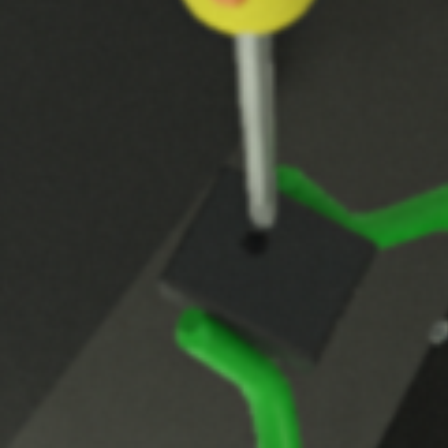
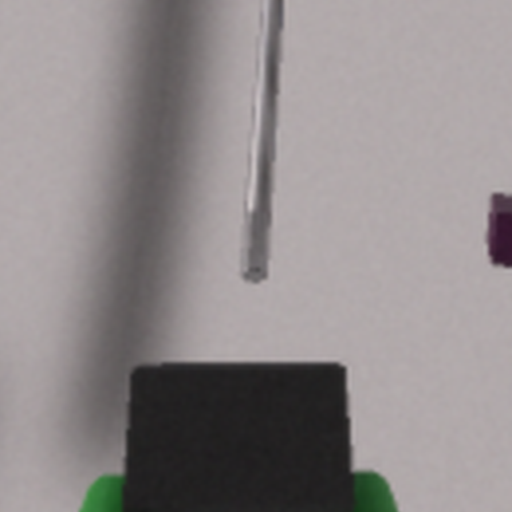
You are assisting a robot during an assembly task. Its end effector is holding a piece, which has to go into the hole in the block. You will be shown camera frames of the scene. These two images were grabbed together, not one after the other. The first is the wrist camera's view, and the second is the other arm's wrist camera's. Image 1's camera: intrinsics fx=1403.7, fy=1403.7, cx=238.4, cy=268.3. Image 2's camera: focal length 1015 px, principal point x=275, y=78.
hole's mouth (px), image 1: x=255, y=241
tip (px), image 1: x=264, y=216
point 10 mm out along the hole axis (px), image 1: x=256, y=227
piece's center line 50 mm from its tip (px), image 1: x=255, y=78
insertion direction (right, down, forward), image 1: [0.00, 0.20, 0.98]
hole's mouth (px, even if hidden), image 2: x=253, y=421
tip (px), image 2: x=253, y=276
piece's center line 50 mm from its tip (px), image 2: x=270, y=30
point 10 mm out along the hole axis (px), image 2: x=252, y=347
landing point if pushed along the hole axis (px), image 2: x=254, y=418
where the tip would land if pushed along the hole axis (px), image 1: x=262, y=243
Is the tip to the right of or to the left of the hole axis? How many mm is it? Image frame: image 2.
right, 0.2 mm
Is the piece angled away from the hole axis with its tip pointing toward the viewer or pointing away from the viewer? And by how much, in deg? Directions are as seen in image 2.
toward, 5 degrees
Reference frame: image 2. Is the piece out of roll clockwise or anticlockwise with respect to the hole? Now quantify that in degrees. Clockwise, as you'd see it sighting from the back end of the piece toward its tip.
Unclear from this view: somewhere between 18 degrees clockwise and 20 degrees anticlockwise. I'd look again from closer, or from another side.
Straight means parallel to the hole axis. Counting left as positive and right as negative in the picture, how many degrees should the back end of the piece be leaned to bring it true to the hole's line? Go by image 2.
4°
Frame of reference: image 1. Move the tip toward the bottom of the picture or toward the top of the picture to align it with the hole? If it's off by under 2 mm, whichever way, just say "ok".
ok
